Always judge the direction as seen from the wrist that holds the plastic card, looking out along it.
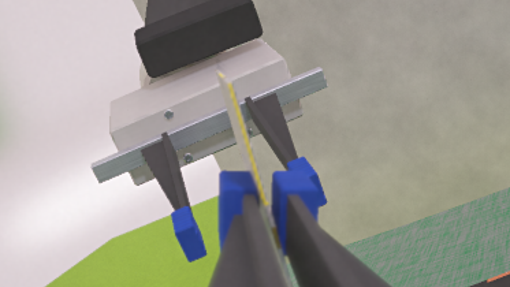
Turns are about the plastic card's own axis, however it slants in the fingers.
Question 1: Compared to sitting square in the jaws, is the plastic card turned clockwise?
No
